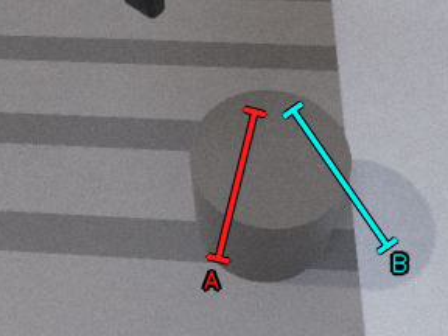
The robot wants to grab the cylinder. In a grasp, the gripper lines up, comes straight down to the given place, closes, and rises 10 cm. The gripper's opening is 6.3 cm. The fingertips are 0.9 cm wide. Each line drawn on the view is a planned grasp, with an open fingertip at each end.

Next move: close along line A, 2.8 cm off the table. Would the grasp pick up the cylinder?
Yes.
